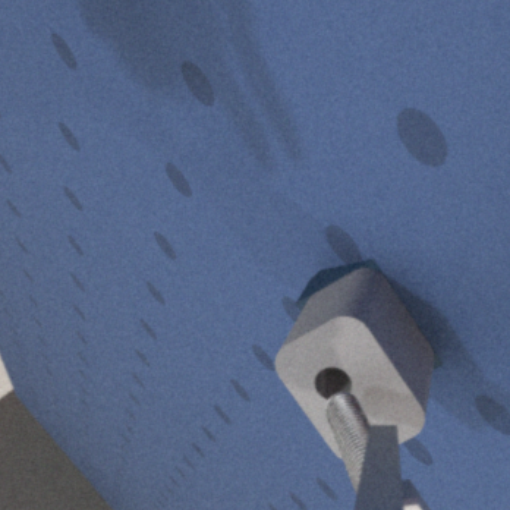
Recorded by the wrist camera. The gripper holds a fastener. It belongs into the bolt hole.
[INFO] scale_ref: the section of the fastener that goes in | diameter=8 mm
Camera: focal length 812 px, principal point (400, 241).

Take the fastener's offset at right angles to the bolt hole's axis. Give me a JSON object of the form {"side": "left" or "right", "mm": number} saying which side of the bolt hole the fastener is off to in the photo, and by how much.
{"side": "right", "mm": 3.6}

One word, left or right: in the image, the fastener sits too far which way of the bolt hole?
right
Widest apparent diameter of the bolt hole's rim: 38 px
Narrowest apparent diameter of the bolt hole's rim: 33 px
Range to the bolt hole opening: 18.8 cm
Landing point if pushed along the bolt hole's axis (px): (347, 391)
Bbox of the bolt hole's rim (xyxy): [314, 367, 351, 401]

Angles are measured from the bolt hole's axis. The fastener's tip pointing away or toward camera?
away

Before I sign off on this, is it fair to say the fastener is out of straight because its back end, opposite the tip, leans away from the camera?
No

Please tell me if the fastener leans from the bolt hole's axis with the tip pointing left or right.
Left
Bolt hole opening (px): (333, 384)
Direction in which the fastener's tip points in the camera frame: [-0.26, -0.24, 0.94]
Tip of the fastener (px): (341, 407)
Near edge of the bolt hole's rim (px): (339, 368)
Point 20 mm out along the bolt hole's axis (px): (314, 431)
